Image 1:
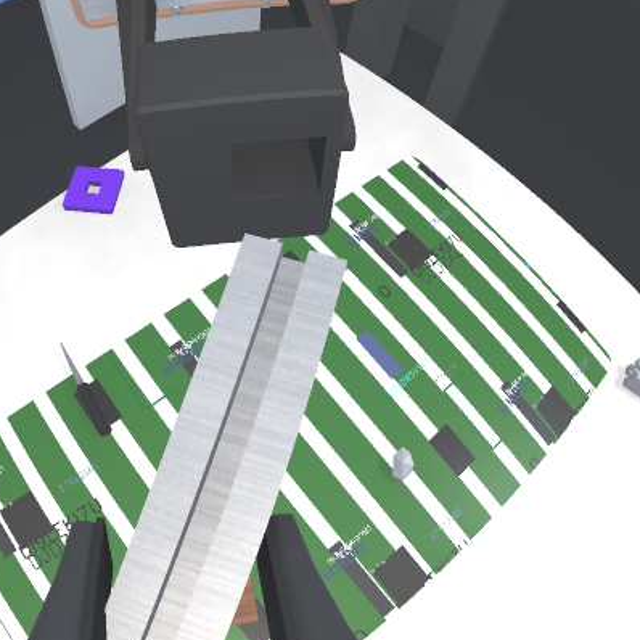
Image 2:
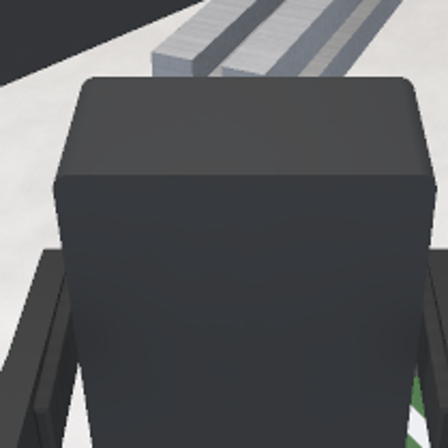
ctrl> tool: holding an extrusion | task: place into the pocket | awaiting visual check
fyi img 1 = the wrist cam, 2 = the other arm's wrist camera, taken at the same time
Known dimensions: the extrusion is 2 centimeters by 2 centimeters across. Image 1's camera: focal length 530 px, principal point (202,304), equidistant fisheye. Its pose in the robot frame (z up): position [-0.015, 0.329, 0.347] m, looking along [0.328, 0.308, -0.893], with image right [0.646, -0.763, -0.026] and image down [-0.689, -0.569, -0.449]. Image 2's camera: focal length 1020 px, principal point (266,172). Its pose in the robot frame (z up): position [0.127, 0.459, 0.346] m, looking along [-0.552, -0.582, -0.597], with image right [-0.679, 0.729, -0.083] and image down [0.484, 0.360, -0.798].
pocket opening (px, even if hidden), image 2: (199,214)

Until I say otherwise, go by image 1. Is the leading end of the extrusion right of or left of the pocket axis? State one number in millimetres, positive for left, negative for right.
0.0

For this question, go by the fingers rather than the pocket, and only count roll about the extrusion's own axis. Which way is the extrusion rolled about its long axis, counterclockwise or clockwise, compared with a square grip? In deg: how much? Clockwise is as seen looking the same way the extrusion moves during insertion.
counterclockwise, 9.5 degrees
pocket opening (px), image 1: (278,171)

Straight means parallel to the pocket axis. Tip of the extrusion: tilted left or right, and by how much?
Right by 23.0°
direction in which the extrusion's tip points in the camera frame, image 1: [0.34, -0.88, 0.33]
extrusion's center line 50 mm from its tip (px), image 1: (212,511)
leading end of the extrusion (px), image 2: (207,117)

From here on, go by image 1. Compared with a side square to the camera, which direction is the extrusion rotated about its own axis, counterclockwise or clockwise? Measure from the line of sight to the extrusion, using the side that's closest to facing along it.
counterclockwise
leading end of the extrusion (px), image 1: (293,270)
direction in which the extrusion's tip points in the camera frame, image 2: [-0.39, 0.50, -0.77]
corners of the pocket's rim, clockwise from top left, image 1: (229,144), (326,136), (319,194), (235,201)
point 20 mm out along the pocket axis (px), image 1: (290,244)
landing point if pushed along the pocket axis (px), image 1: (278,170)
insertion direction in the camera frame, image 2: [0.00, 0.58, -0.81]
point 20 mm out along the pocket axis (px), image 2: (206,137)
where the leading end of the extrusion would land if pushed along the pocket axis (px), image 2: (199,214)
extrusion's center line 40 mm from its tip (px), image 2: (296,23)
